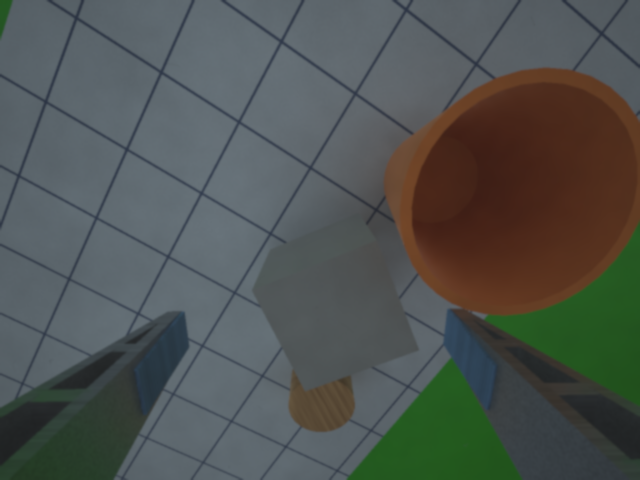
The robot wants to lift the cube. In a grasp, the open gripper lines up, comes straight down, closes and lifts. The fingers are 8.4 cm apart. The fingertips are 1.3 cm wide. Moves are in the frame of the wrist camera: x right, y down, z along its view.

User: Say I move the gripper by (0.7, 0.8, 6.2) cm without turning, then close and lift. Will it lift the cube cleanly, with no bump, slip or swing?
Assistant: Yes
